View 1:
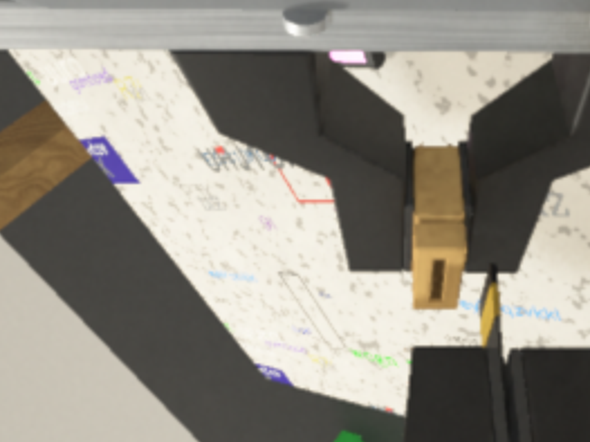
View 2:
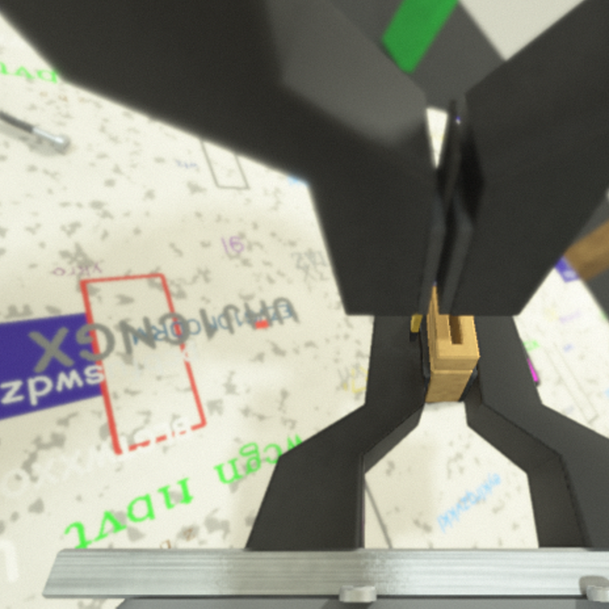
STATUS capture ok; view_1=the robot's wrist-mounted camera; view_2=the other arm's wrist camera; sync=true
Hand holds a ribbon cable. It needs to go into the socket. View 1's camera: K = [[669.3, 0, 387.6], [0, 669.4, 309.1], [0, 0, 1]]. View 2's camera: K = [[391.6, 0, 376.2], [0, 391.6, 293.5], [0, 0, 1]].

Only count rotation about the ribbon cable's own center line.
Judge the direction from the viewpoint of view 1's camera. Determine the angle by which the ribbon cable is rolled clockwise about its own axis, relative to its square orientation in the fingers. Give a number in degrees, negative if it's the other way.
4
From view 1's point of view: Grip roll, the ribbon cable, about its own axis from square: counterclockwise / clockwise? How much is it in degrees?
4° clockwise
